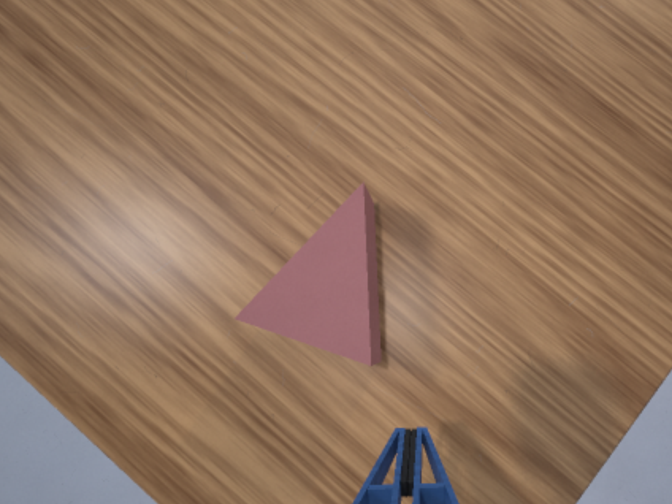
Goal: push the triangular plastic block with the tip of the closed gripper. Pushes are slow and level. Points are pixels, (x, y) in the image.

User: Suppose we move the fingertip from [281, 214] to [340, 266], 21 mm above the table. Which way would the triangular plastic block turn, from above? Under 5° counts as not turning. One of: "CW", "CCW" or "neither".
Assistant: CW
